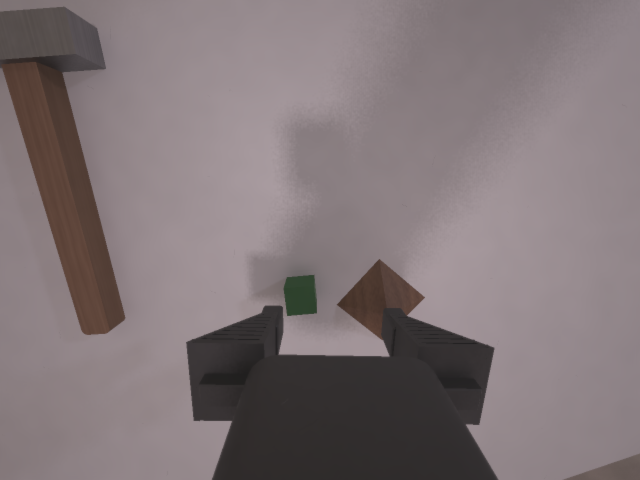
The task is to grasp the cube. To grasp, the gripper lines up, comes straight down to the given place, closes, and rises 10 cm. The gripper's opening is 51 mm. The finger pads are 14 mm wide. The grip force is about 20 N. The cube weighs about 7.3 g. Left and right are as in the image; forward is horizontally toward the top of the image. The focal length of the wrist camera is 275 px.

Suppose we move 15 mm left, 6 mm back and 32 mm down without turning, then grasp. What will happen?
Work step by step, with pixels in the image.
Open fingertips: (265, 302) and (345, 304)
Their height above the table: 28 mm
Way in: clear.
Between the pads: nothing. They close 8 mm short of it.
Answer: The fingers miss it, and close on air.
